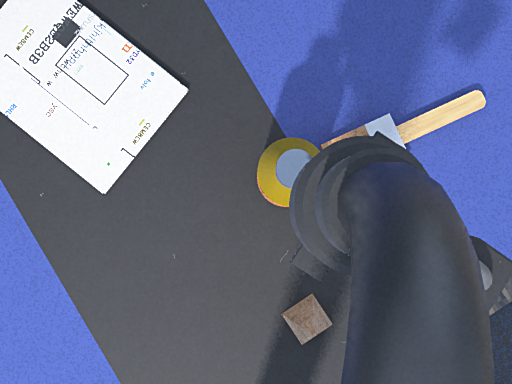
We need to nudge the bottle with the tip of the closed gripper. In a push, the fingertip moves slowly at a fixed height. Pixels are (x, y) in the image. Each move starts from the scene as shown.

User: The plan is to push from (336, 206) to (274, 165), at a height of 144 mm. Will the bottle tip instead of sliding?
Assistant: Yes

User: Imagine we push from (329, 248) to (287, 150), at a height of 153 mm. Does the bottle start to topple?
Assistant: Yes.
